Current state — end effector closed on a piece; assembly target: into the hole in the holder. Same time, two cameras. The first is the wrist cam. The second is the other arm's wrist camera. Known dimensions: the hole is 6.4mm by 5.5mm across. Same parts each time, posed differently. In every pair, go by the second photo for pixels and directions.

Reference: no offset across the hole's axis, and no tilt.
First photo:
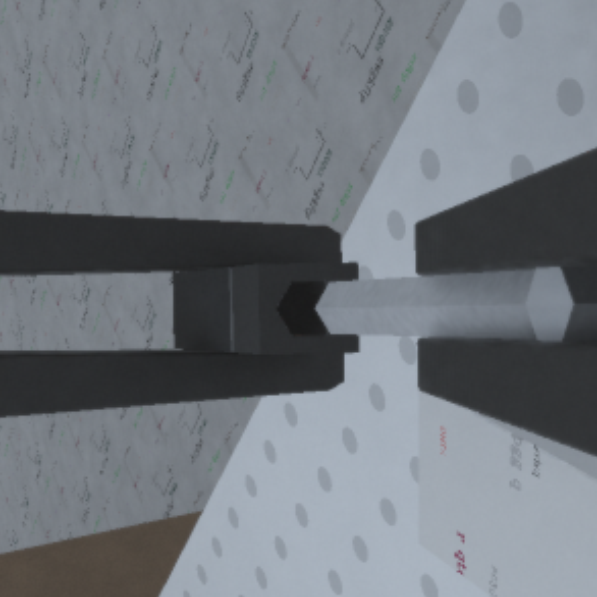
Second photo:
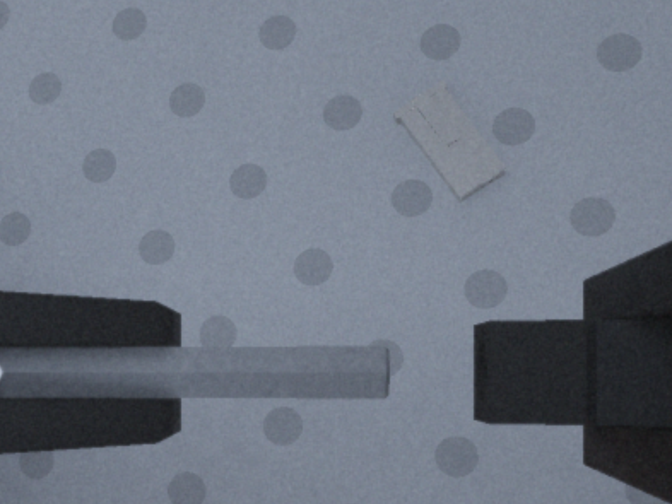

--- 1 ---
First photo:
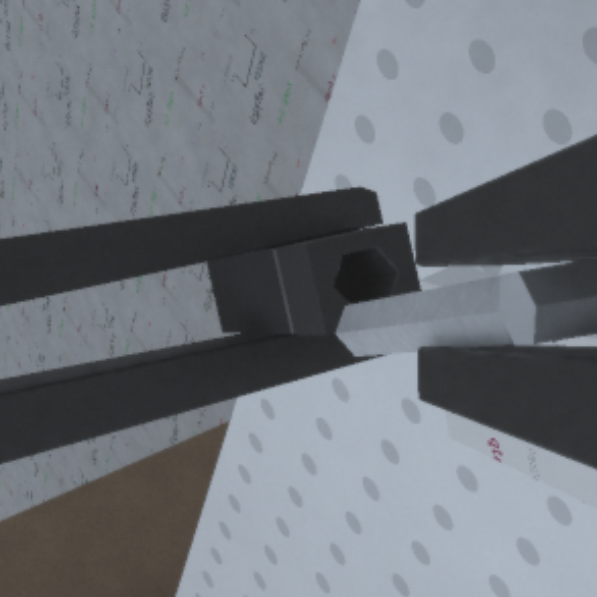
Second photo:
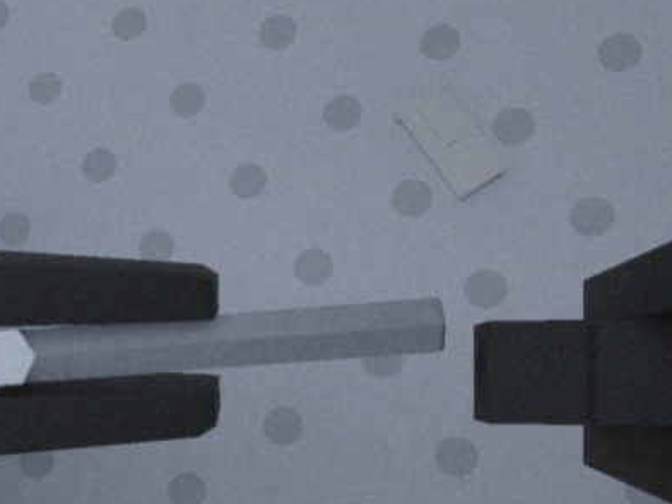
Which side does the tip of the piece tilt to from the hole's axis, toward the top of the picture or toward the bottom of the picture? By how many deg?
up, 4°
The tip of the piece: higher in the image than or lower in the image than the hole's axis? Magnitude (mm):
higher, 4 mm
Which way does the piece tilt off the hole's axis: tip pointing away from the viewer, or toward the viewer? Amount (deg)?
away, 6°
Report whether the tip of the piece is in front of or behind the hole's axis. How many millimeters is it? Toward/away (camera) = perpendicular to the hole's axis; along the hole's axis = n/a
in front, 3 mm
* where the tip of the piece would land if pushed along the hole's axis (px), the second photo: (486, 323)

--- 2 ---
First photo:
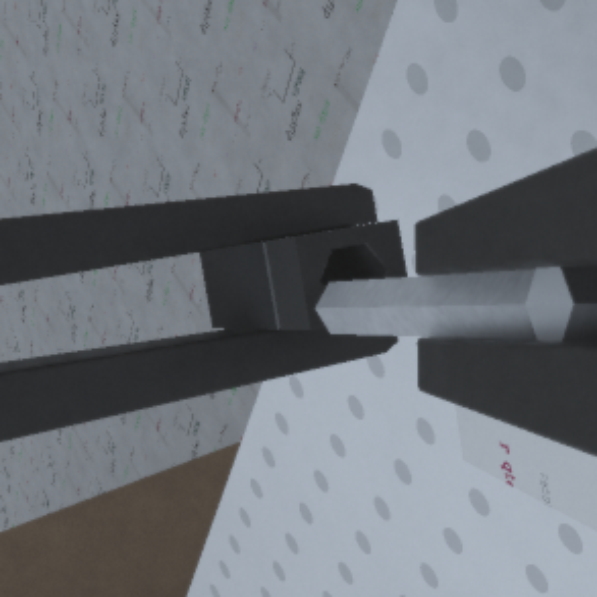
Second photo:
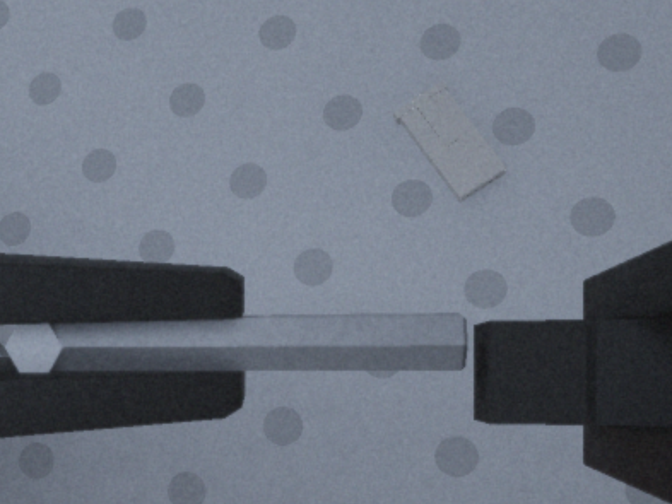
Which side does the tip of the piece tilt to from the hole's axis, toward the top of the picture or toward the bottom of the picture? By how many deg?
0°
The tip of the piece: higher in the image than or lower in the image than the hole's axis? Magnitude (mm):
higher, 3 mm
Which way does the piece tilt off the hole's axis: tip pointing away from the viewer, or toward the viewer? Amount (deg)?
0°
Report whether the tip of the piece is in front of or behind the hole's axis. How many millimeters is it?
in front, 2 mm
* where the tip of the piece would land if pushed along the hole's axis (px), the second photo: (485, 341)

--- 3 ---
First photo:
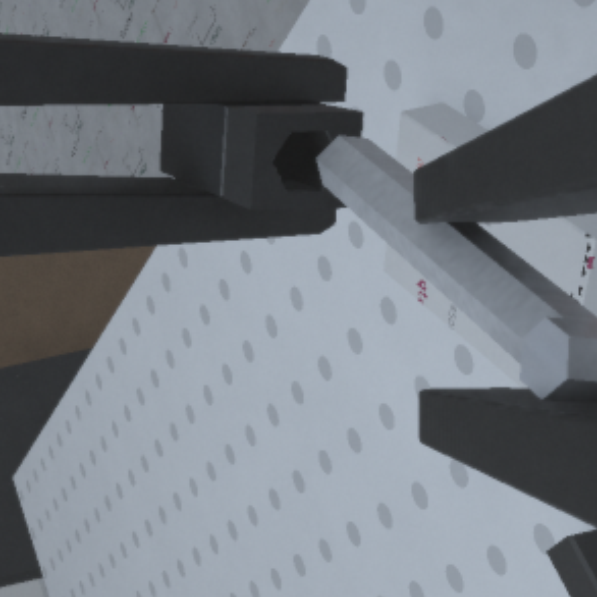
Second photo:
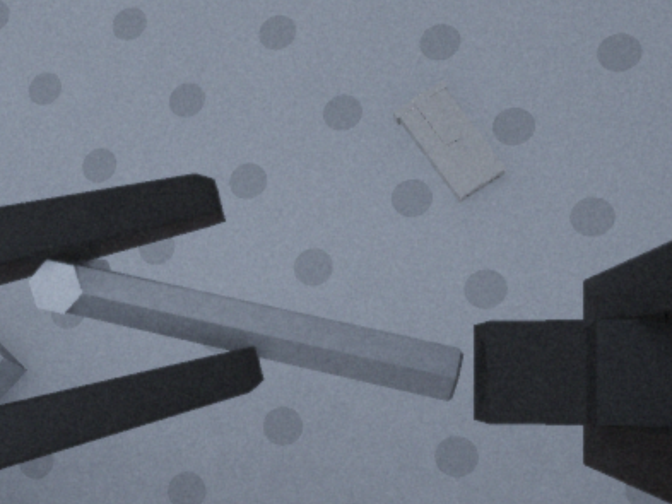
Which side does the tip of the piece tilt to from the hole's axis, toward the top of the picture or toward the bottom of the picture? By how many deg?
down, 13°
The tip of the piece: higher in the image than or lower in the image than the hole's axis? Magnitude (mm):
0 mm
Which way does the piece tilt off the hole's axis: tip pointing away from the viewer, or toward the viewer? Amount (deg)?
toward, 1°
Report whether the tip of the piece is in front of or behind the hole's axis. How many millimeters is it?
behind, 3 mm
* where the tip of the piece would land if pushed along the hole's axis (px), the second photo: (477, 375)

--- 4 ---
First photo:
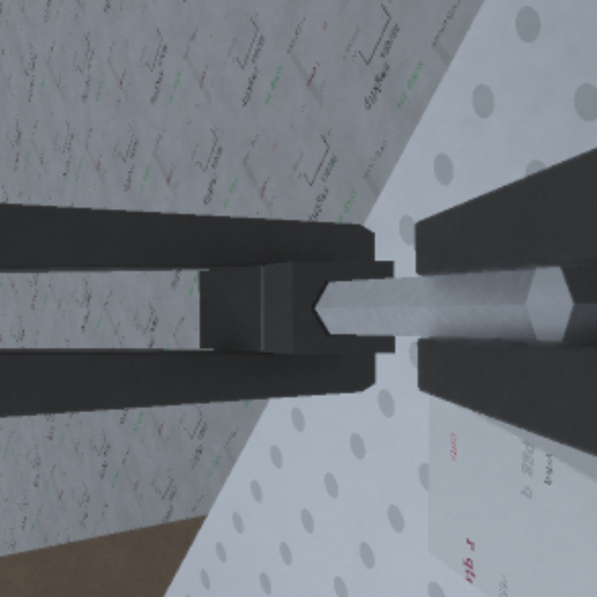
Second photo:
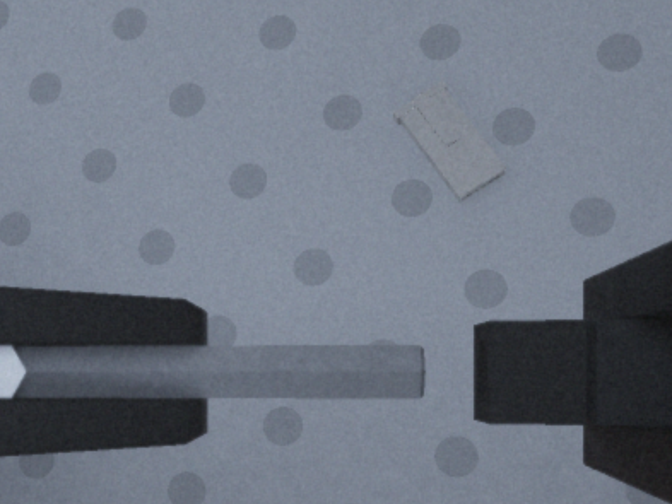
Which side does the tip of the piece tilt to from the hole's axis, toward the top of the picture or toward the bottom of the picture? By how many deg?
0°
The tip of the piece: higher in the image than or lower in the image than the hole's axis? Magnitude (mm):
0 mm
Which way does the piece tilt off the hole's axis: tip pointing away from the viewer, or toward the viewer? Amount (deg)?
0°
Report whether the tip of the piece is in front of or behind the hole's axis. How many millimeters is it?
in front, 2 mm
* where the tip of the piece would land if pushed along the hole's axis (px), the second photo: (485, 372)
